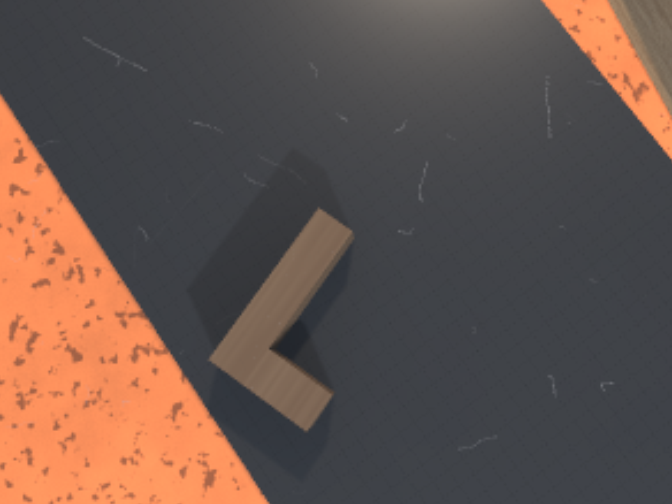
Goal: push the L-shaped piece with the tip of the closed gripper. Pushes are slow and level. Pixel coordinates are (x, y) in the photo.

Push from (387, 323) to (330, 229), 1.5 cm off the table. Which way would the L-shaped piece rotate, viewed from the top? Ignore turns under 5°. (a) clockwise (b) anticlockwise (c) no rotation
b
